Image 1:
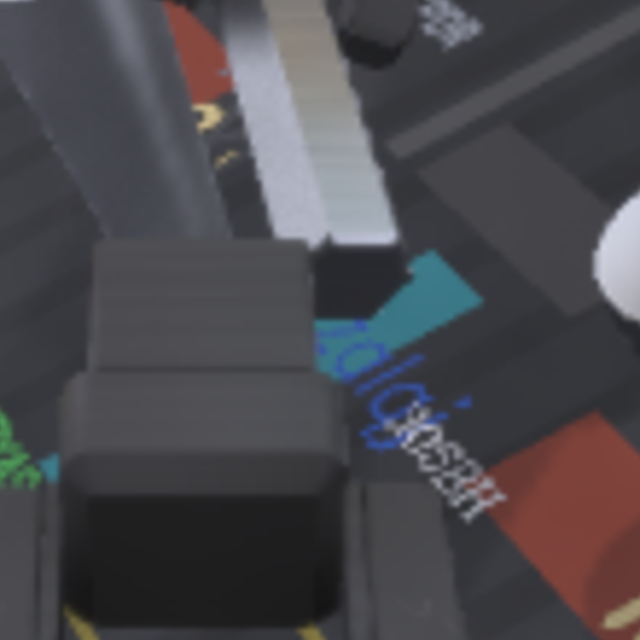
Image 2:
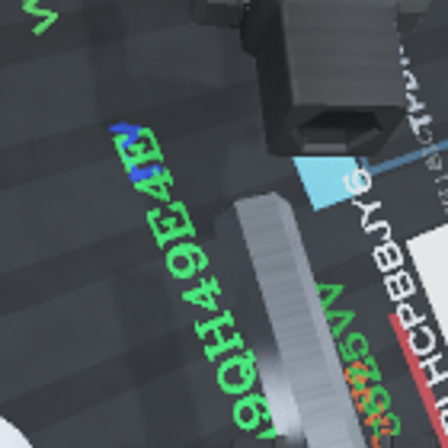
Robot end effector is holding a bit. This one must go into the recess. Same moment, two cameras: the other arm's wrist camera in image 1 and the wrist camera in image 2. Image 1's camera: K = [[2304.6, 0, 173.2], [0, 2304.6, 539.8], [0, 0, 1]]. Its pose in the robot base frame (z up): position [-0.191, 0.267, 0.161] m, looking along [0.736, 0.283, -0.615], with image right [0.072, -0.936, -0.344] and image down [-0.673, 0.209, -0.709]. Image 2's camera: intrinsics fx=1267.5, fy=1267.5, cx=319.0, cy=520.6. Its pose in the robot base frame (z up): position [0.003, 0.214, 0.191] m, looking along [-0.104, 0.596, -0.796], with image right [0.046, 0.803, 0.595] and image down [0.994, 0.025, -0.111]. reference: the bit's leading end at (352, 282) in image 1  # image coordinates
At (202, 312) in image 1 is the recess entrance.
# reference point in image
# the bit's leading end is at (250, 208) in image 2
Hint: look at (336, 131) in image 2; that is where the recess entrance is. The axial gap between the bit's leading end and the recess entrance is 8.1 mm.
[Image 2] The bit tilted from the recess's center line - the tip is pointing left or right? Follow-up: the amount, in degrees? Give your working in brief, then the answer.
Tip at (250, 208)
30 mm back along its center line: (320, 435)
If it were straight, that would be at (280, 444)
The difference has a component of 40.5 px right
At about 8.35 px/mm, that's 40.5 / 8.35 = 4.9 mm
Its back end leans asin(4.9 / 30) = 9° that way, so its tip points left
Final answer: 9° left

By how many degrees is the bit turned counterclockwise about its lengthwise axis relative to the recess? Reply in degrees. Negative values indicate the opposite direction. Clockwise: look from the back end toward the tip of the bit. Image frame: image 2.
10
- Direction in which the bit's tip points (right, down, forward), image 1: [0.15, 0.75, -0.65]
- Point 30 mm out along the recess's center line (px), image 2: (369, 364)
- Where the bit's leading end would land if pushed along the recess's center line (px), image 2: (242, 146)
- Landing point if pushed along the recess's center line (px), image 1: (358, 356)

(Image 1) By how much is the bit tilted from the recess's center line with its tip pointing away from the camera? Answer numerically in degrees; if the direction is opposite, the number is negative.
3
